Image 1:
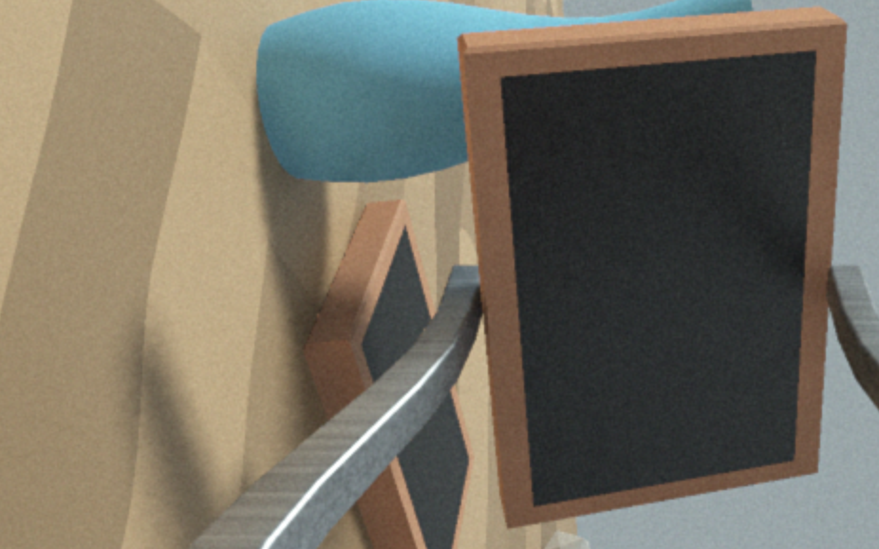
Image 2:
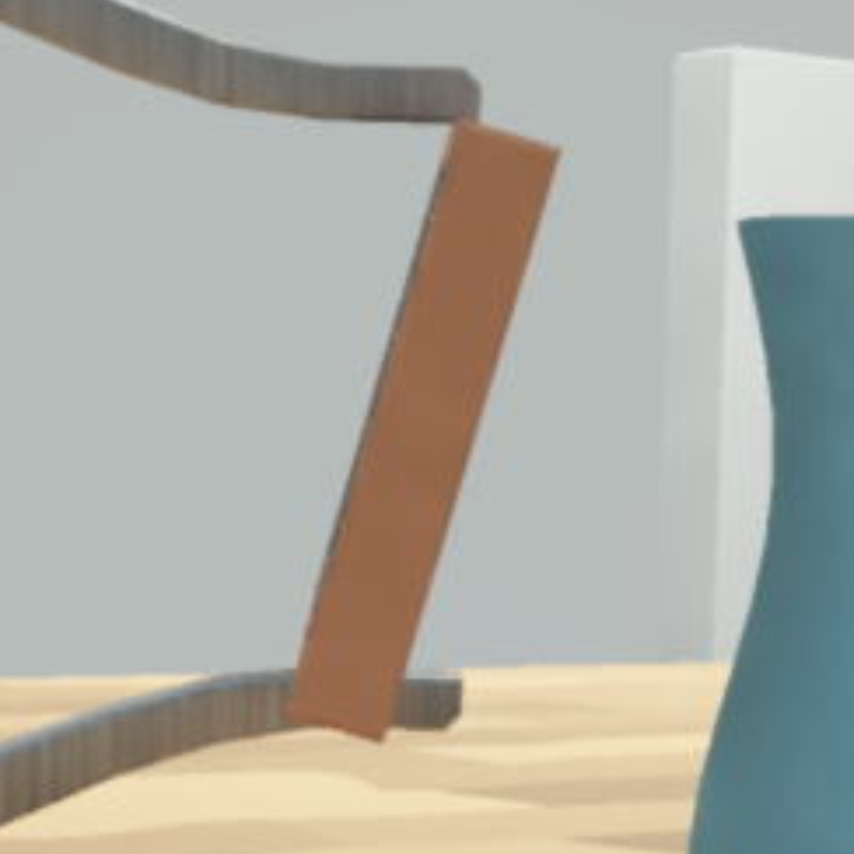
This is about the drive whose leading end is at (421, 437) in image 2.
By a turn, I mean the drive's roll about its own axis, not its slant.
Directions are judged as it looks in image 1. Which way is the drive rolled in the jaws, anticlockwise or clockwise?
Anticlockwise
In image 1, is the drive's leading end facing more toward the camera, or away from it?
Away
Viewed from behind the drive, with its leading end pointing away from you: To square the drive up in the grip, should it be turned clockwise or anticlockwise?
Clockwise
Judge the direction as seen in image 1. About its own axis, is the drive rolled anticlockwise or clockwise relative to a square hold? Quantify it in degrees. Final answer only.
Anticlockwise, 15°
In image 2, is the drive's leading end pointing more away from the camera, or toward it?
Toward
